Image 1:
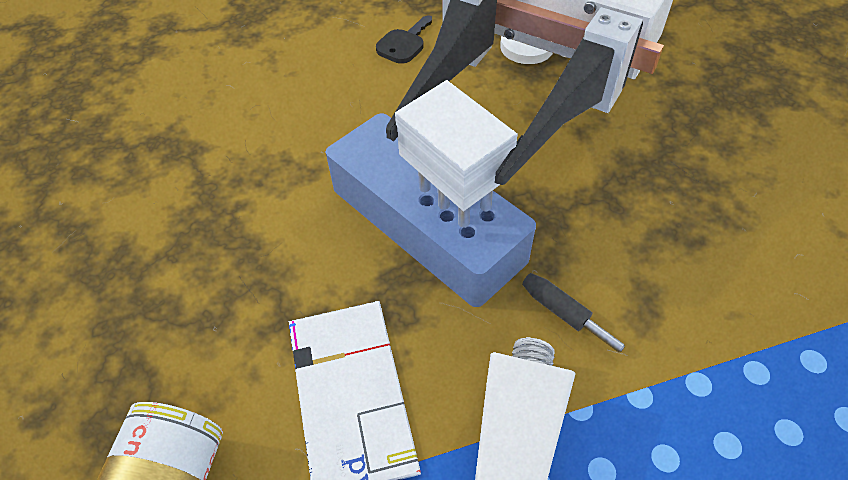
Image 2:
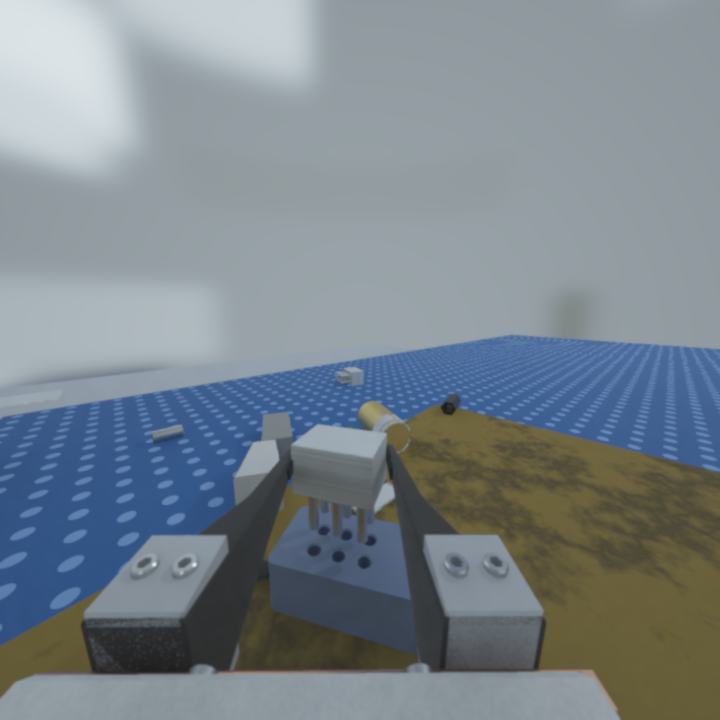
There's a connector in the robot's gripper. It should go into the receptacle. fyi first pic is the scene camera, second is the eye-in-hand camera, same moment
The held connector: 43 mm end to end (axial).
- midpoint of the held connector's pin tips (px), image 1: (454, 197)
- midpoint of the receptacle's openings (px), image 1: (457, 207)
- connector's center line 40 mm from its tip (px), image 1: (455, 128)
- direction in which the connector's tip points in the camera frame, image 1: [0.04, 0.55, 0.83]
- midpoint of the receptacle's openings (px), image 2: (342, 544)
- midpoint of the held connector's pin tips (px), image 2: (342, 523)
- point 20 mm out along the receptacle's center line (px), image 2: (342, 507)
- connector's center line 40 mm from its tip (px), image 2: (341, 445)
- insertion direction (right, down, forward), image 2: [0.00, 0.98, 0.19]
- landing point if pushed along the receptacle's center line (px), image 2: (342, 540)
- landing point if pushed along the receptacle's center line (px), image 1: (454, 211)
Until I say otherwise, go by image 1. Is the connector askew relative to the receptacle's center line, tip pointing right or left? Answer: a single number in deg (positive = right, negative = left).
1
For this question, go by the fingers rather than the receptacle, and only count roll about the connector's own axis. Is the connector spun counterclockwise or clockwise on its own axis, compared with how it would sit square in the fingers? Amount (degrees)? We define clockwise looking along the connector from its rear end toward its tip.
clockwise, 19°
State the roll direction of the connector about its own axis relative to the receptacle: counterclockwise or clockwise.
clockwise
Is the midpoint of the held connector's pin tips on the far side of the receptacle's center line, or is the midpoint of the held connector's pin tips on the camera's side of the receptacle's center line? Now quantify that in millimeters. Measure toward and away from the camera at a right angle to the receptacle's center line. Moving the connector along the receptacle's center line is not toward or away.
camera's side, 2 mm
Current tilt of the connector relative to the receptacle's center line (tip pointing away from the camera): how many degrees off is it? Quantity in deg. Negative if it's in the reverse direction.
2
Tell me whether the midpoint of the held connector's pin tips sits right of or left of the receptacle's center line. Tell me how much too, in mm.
left, 1 mm
